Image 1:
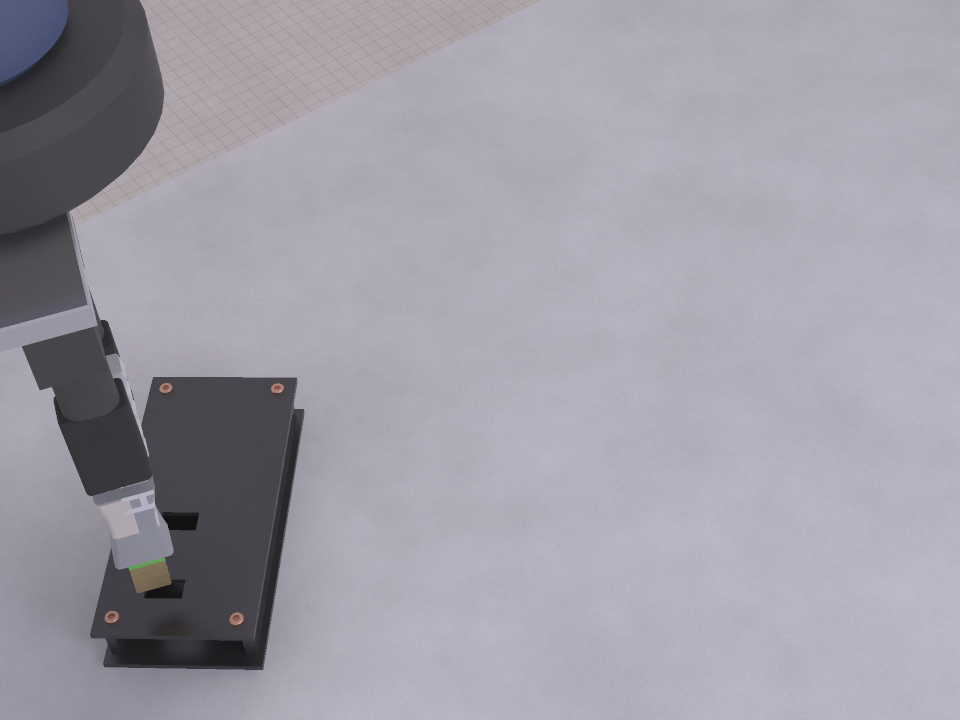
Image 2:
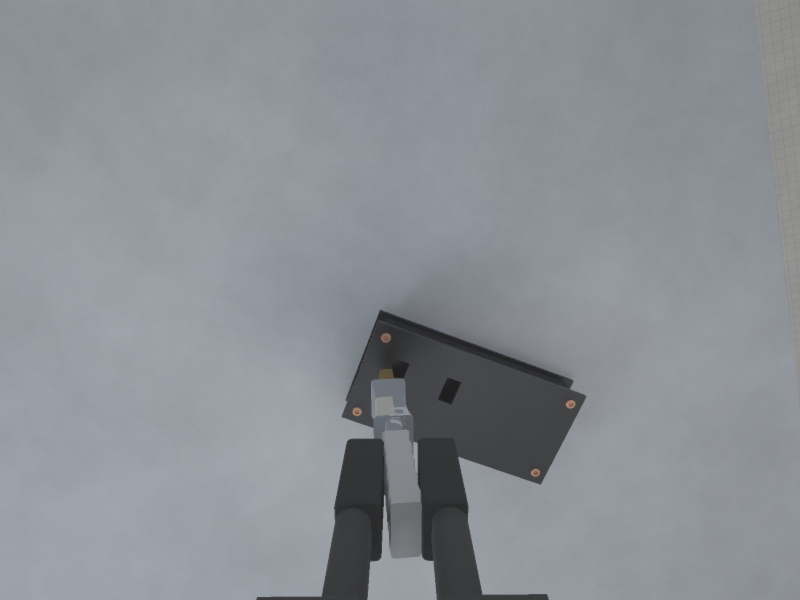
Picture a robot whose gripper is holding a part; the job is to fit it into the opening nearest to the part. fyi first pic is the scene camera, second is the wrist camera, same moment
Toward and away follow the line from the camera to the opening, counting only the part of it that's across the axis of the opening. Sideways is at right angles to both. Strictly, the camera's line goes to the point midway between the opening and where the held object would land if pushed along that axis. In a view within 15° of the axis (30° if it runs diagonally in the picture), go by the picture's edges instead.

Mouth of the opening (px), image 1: (164, 588)
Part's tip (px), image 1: (153, 582)
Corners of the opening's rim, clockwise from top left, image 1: (147, 579), (185, 579), (181, 598), (143, 598)
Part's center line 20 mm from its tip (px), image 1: (138, 536)
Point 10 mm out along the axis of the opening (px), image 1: (157, 569)
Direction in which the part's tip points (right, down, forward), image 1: [0.06, 0.72, 0.69]
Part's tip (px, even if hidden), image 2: (385, 379)
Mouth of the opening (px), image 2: (397, 372)
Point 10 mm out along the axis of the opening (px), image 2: (397, 382)
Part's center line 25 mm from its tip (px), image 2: (389, 410)
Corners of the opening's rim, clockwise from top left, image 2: (395, 358), (409, 363), (400, 386), (386, 381)
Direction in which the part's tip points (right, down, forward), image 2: [-0.09, -0.28, 0.96]
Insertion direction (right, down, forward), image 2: [0.00, -0.25, 0.97]
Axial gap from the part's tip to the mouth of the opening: 11.4 mm
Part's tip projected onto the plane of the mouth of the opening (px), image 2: (386, 368)
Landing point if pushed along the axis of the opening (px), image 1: (161, 604)
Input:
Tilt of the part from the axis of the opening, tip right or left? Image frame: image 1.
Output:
Left
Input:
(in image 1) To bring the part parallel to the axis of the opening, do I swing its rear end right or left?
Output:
Left
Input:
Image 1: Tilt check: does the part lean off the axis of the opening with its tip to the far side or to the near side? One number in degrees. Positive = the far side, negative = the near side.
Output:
-5
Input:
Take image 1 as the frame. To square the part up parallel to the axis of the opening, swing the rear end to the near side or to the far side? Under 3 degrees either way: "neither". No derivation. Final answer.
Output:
Near side
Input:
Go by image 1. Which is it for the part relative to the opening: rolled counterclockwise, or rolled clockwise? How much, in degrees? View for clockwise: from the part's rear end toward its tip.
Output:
21 degrees counterclockwise
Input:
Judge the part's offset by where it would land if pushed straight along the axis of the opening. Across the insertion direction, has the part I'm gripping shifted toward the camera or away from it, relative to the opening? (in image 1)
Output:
It has shifted toward the camera.
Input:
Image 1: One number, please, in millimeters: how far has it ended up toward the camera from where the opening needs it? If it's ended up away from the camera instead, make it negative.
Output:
+4.7 mm
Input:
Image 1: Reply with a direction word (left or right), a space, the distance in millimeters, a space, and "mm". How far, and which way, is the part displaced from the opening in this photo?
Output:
left 2.4 mm
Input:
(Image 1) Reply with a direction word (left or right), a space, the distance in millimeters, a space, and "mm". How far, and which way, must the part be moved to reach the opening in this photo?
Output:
right 2.4 mm
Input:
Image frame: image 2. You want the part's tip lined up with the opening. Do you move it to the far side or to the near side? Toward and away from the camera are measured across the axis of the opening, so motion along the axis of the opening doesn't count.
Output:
Far side
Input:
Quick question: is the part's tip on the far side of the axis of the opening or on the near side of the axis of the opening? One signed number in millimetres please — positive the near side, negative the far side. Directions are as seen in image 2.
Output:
1.7
